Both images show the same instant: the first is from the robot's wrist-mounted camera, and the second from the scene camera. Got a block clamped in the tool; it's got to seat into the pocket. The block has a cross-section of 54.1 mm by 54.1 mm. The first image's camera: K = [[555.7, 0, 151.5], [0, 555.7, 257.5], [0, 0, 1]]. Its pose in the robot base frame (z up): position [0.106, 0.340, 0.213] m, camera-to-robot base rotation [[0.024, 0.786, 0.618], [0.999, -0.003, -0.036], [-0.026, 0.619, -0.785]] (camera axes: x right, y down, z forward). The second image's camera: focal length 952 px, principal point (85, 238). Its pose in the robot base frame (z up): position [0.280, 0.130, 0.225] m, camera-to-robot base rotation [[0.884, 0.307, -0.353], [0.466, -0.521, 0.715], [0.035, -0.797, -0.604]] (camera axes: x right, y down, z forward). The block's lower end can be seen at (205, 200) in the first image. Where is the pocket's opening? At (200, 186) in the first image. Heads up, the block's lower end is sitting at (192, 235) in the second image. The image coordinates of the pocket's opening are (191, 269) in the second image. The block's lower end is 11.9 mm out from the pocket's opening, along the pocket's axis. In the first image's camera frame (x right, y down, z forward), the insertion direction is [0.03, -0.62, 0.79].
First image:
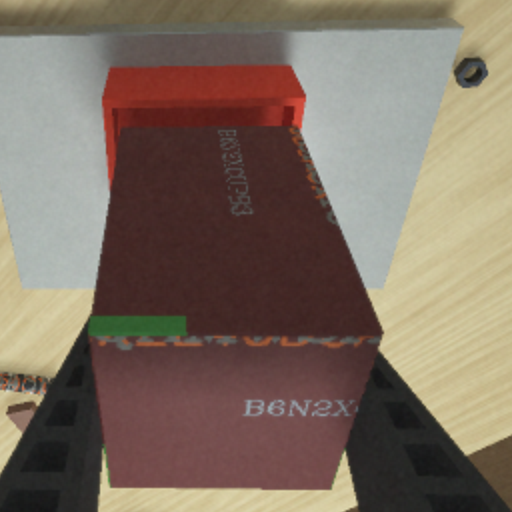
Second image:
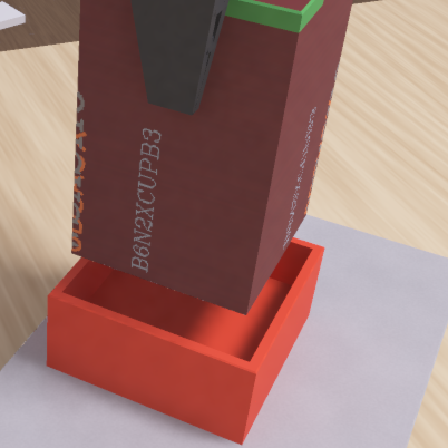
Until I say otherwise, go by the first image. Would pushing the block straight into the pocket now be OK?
Yes. It's lined up and straight, so guide it straight in.

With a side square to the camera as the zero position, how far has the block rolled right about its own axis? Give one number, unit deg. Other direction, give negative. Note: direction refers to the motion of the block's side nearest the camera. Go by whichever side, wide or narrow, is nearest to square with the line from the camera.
6

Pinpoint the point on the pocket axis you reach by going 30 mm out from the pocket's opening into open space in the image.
(204, 235)

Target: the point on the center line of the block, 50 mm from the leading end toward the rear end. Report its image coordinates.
(214, 301)

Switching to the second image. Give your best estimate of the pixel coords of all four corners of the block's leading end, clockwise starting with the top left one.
(148, 168), (305, 216), (246, 317), (71, 254)

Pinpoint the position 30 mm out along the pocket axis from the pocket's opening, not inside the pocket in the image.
(202, 189)

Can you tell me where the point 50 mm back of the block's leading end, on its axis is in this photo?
(212, 87)

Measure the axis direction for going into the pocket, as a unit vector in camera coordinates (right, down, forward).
[-0.04, 0.80, 0.60]

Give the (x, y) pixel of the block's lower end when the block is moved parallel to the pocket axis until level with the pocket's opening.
(188, 265)

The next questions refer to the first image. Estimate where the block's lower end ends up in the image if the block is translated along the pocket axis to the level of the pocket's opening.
(203, 182)
